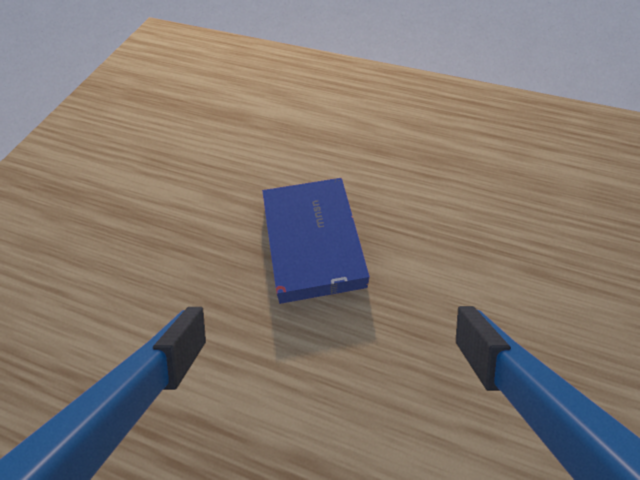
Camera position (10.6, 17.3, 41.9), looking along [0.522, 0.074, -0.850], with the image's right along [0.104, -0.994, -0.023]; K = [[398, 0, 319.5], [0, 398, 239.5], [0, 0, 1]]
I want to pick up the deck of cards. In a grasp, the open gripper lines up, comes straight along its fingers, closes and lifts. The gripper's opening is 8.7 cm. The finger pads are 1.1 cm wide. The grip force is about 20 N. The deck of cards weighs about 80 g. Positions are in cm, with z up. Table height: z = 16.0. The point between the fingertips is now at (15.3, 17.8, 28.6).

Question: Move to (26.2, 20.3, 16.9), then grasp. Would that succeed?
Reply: Yes.

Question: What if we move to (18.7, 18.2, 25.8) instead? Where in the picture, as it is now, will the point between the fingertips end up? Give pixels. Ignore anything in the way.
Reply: (327, 272)

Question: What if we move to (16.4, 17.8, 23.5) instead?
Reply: (332, 340)
